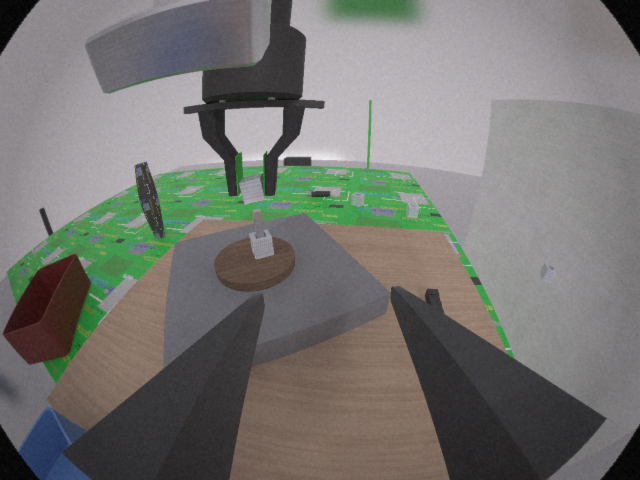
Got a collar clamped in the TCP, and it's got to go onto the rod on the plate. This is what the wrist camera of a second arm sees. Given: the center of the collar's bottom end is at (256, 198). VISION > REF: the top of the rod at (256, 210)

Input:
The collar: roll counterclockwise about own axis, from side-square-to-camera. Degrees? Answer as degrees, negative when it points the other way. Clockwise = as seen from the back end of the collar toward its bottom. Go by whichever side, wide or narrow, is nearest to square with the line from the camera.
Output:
-13.4
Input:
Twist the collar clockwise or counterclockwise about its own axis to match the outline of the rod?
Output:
Counterclockwise
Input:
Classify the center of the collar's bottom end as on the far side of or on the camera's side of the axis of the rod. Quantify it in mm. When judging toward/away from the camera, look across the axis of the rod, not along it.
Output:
Can't tell exactly from this view: somewhere between 8 mm to the camera's side and 2 mm to the far side. I'd look again from closer, or from another side.
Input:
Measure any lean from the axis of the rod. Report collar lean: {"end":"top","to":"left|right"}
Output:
{"end":"top","to":"left"}
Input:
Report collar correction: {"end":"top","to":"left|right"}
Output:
{"end":"top","to":"right"}
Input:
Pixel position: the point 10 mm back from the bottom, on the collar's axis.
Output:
(253, 187)
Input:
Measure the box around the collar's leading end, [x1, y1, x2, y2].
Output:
[244, 193, 267, 204]
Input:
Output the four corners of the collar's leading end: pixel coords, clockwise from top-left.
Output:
(248, 197), (267, 193), (265, 200), (244, 204)
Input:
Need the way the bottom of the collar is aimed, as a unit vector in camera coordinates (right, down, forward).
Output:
[0.15, 0.86, 0.49]
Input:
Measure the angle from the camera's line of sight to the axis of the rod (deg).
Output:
68.1
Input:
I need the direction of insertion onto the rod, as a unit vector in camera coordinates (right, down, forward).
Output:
[0.01, 0.86, 0.51]
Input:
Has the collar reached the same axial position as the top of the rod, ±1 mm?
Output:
No
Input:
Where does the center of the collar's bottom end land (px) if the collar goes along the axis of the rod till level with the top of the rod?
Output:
(257, 210)
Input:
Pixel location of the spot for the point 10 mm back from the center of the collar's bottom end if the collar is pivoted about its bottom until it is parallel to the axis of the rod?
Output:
(255, 187)
